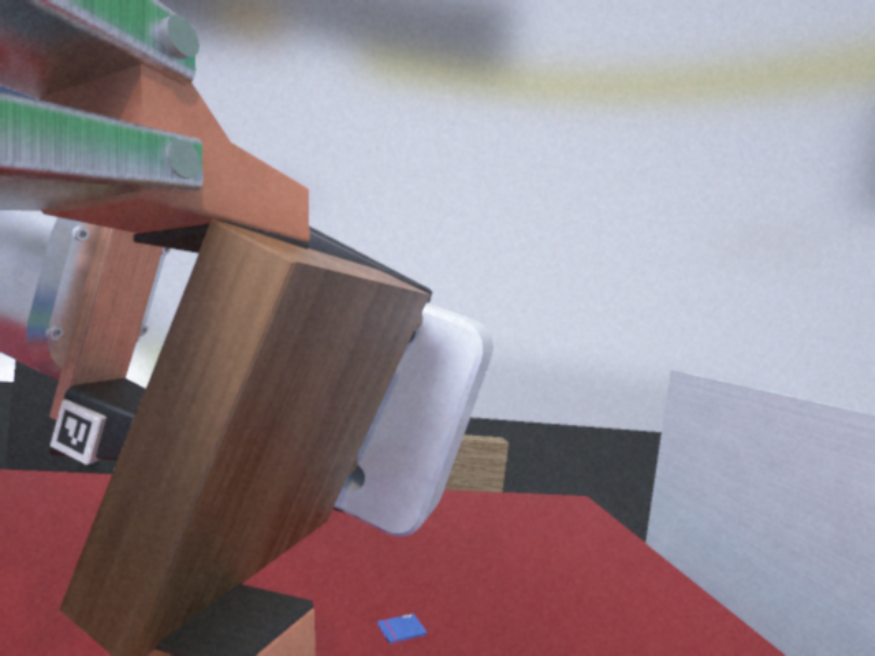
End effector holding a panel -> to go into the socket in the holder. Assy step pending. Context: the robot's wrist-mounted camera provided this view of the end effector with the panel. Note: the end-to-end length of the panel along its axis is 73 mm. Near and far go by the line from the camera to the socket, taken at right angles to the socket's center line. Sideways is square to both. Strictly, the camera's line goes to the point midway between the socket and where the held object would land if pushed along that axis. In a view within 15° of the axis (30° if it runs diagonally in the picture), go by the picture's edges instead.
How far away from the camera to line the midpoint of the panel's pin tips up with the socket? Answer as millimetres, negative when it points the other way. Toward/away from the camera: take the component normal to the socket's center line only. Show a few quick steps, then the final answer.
Leading end at (378, 390), socket at (376, 405)
Gap along the axis ≈ 2.0 mm
Pushed straight in, it lands at (381, 389)
Its miss has a component of 9.5 px toward the camera
Scale that way ≈ 3.26 px/mm
Offset = 9.5 / 3.26 = 2.9 mm
Answer: 2.9

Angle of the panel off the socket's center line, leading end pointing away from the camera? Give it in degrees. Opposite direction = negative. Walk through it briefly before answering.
If it were straight, the panel would be seen about 24° from end-on
It's seen about 24° from end-on
Its rear end leans 24 - 24 = 0°
Answer: 0

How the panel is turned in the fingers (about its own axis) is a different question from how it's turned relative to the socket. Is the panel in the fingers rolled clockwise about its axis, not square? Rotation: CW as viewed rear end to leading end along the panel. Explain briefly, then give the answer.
Across its leading end, its midline runs from (342, 470) to (416, 306)
Square in the fingers, that would run from (380, 483) to (377, 298)
So it's rolled about 27° clockwise
Answer: Yes

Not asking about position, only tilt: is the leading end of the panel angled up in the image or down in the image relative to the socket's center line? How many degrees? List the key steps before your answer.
Leading end at (378, 390)
50 mm back along its center line: (269, 420)
If it were straight, that would be at (271, 425)
The difference has a component of 4.7 px up in the image
At about 5.49 px/mm, that's 4.7 / 5.49 = 0.9 mm
Its rear end leans asin(0.9 / 50) = 1° that way, so its leading end points down in the image
Answer: Down, 1 degree

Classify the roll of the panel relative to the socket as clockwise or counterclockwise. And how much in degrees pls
Clockwise, 6 degrees

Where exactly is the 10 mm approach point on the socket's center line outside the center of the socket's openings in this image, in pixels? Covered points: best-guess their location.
(361, 411)

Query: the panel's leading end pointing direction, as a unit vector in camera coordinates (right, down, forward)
[0.29, 0.01, 0.96]

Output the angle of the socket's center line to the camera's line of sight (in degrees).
25 degrees

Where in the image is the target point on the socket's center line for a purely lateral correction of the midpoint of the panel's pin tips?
(374, 406)
